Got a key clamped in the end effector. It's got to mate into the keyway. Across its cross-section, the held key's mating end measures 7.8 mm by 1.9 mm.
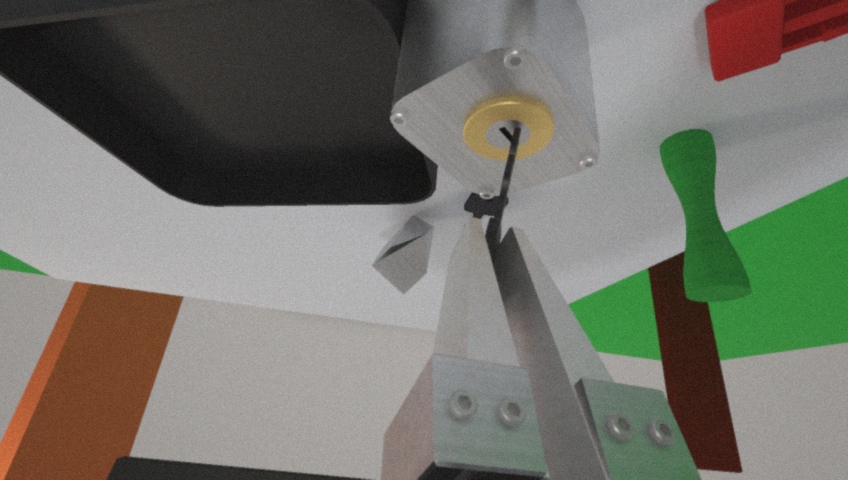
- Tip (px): (517, 129)
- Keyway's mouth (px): (507, 134)
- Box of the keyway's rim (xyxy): [498, 126, 516, 142]
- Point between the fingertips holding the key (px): (484, 240)
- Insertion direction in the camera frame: [0.09, -0.91, 0.41]
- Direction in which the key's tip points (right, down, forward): [0.24, -0.96, 0.17]
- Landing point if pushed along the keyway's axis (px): (517, 128)
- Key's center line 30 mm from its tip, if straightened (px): (518, 217)
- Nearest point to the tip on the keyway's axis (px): (507, 136)

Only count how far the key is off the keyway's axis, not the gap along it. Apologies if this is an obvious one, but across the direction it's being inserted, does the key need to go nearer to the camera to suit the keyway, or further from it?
further

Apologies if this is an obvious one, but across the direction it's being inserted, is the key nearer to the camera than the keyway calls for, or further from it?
nearer

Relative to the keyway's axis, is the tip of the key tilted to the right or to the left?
Right

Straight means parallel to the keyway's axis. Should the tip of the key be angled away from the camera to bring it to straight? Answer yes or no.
yes

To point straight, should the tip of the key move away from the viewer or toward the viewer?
away

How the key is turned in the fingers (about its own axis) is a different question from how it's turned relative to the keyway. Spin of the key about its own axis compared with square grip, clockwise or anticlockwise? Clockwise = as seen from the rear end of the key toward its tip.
Anticlockwise

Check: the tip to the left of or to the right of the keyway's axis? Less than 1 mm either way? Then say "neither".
Right

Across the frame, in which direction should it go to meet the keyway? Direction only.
left

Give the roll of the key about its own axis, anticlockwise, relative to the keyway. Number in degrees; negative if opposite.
-30.6

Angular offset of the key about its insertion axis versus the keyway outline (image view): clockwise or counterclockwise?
clockwise
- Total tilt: 16.9°
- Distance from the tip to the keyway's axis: 4 mm
